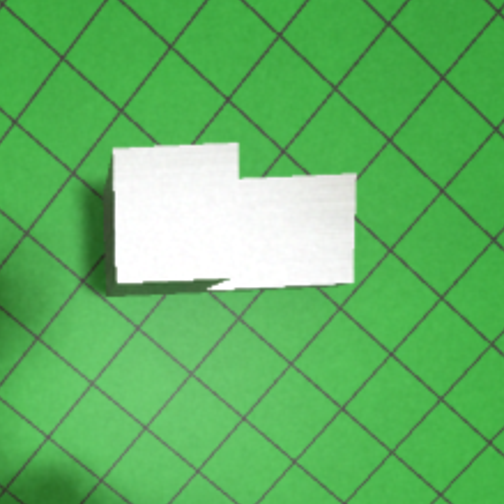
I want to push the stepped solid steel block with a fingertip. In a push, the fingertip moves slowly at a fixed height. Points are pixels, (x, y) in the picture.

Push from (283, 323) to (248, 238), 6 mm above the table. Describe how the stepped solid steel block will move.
It slides, and turns counterclockwise by about 30° (seen from above).
